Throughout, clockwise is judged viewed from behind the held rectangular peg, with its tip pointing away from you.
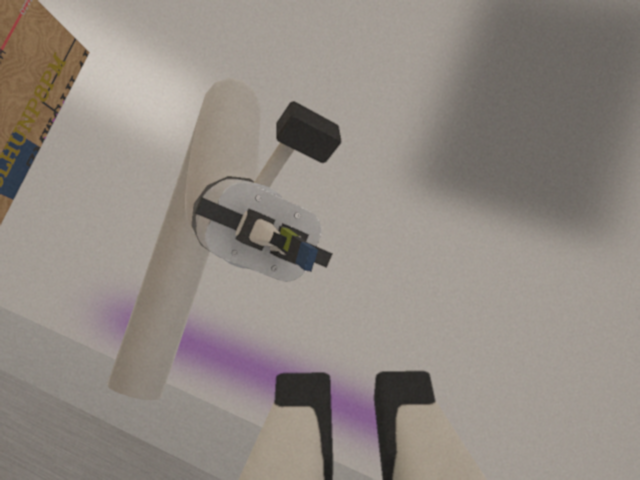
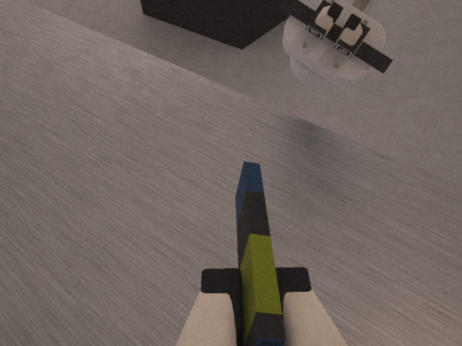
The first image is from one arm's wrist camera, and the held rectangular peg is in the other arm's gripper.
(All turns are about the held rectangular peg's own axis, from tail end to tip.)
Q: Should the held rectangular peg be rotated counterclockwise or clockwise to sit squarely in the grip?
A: Counterclockwise
